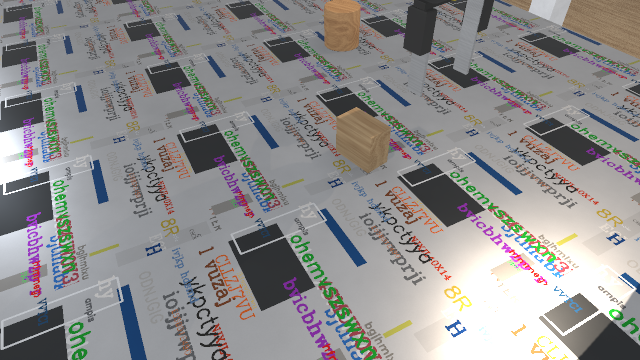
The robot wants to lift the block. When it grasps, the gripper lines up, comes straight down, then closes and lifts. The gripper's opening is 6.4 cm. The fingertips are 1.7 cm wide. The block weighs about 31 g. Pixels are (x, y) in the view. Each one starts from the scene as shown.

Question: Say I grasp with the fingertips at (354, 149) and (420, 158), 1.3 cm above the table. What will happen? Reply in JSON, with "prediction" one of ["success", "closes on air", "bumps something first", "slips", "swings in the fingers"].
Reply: {"prediction": "bumps something first"}

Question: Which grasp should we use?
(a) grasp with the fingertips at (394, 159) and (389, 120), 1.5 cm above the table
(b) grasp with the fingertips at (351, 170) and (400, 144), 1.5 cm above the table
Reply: (b)

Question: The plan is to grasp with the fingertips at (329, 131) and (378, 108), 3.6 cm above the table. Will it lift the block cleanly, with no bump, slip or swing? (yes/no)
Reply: yes

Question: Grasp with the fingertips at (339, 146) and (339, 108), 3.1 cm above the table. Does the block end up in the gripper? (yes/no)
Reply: no

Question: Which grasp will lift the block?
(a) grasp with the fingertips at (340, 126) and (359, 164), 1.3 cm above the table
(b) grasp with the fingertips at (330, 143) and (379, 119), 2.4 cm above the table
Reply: (b)

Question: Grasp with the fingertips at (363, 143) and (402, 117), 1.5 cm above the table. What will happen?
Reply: A finger hits the block on the way in.

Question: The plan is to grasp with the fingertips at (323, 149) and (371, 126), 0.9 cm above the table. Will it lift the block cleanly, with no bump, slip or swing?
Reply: Yes

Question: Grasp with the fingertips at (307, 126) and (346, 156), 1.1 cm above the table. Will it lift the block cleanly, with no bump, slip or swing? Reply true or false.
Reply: false

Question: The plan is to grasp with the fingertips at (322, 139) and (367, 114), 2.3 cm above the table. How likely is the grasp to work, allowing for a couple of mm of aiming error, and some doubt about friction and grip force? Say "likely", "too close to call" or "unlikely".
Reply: likely
